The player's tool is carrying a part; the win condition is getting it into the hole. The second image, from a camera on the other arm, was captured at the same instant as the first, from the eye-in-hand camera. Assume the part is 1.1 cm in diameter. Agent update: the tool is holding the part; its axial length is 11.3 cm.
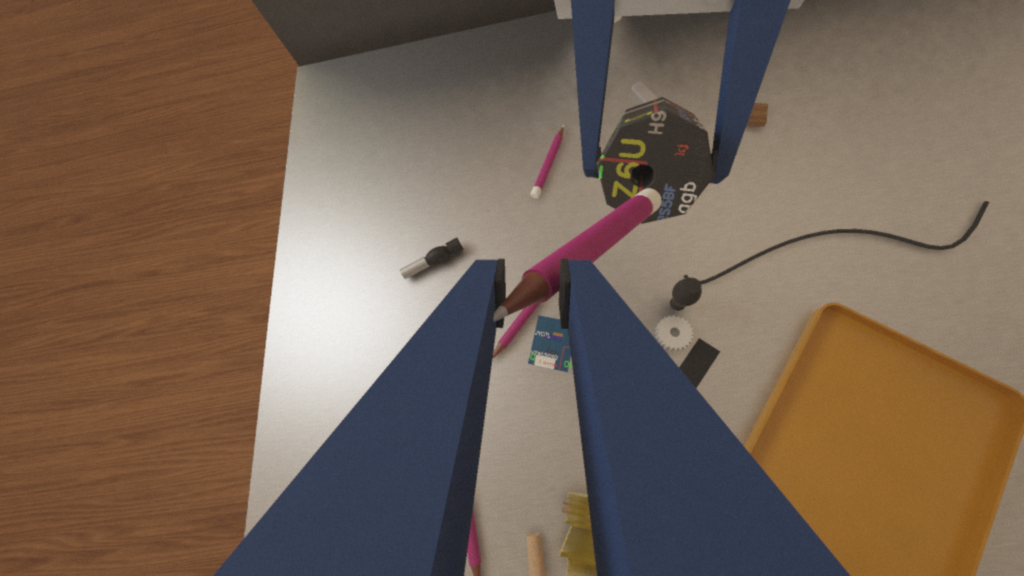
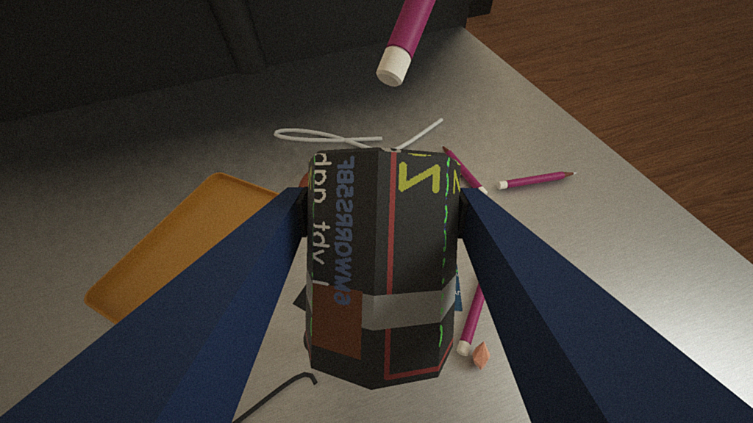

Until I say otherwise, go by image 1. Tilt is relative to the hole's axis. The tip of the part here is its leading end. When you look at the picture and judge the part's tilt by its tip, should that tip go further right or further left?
The tip should go further left.
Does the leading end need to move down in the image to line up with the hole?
no
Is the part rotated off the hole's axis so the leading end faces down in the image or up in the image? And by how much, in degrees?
1.8° up
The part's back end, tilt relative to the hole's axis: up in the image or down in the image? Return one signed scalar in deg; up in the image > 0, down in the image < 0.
-1.8
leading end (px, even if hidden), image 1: [649, 199]
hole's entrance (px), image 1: [642, 176]
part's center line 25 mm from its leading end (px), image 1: [627, 217]
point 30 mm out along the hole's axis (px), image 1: [641, 192]
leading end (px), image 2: [388, 80]
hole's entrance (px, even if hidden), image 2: [396, 161]
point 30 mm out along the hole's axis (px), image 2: [398, 83]
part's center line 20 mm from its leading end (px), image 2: [407, 32]
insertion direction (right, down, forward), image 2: [-0.03, 1.00, 0.05]
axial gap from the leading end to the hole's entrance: 32 mm
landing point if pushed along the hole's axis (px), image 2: [385, 161]
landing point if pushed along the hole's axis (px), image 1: [649, 181]
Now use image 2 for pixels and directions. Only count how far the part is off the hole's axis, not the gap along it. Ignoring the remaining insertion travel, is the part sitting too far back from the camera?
Yes.
